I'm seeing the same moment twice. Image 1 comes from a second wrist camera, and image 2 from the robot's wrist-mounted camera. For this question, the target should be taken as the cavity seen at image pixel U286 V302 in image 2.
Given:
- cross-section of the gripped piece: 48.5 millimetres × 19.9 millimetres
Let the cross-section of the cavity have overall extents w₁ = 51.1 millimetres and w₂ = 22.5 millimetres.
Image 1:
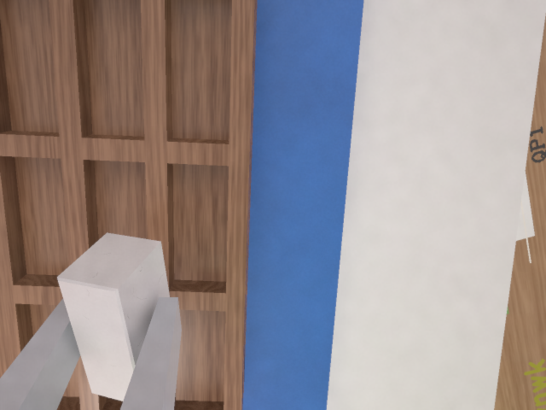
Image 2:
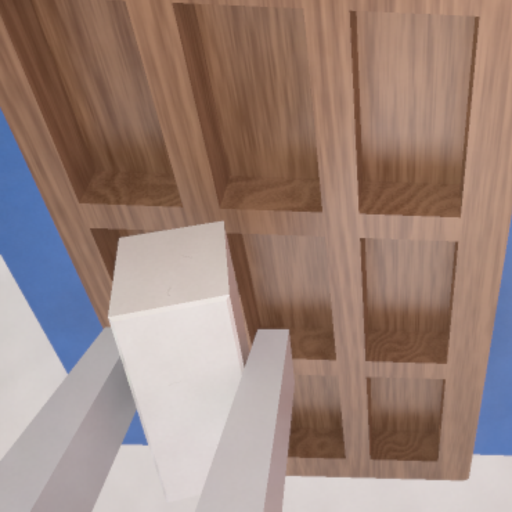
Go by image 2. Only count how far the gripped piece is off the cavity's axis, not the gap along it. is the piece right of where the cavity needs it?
no

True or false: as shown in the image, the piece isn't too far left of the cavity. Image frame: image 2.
False

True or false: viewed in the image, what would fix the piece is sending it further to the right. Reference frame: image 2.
True

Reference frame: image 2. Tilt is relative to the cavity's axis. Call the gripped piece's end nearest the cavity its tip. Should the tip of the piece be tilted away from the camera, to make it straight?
No

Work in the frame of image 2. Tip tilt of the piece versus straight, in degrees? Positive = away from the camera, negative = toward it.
+18°

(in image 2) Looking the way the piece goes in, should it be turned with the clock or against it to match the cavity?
With it

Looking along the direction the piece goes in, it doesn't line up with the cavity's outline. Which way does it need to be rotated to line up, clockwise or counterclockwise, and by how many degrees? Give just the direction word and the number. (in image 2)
clockwise 2

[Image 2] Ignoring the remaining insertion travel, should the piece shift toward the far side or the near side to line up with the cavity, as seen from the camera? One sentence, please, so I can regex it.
It should shift toward the far side.

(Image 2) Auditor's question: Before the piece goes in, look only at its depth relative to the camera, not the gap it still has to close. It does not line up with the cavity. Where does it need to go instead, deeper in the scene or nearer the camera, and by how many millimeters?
Deeper in the scene, 13.1 mm

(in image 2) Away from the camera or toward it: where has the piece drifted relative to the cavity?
Toward it

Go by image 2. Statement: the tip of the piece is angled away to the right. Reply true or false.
false
